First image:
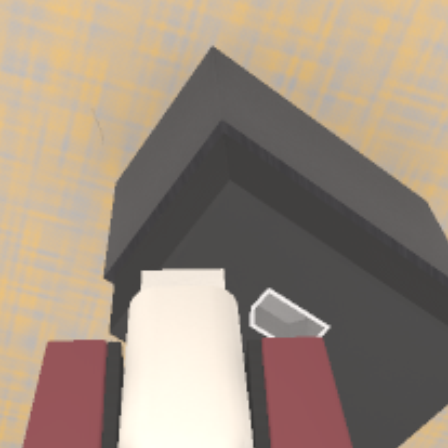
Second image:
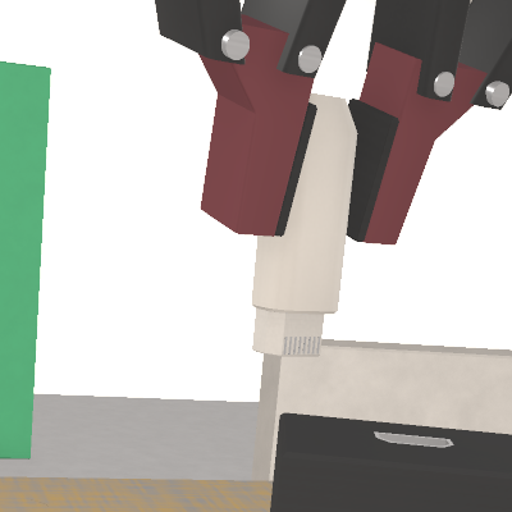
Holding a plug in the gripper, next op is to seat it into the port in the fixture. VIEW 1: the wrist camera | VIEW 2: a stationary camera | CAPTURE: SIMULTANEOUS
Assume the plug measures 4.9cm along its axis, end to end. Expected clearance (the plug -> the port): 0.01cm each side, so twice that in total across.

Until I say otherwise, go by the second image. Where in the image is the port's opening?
(414, 440)
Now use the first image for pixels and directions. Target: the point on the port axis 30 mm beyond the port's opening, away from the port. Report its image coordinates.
(304, 421)
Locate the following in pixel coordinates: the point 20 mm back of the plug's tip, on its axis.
(183, 354)
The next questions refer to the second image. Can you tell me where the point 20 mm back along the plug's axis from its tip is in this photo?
(300, 252)
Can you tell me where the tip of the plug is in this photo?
(290, 353)
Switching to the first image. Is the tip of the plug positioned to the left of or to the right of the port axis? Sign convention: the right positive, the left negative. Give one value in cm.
-1.78
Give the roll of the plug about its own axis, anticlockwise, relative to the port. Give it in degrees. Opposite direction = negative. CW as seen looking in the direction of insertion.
36
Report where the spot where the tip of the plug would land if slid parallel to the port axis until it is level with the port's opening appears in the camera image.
(182, 246)
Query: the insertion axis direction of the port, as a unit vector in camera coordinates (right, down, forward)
[0.03, -0.60, 0.80]
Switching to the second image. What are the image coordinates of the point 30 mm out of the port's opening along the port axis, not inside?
(433, 290)
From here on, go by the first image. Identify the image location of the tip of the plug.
(182, 286)
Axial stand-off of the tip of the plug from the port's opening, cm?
1.46 cm
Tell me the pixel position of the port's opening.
(285, 323)
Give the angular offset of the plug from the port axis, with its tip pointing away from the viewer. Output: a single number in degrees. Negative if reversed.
0
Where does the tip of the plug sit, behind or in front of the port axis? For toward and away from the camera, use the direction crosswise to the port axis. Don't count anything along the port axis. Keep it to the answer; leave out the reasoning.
in front
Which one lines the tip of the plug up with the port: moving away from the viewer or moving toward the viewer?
away
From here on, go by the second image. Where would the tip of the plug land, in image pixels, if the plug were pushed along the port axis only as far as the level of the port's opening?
(282, 425)
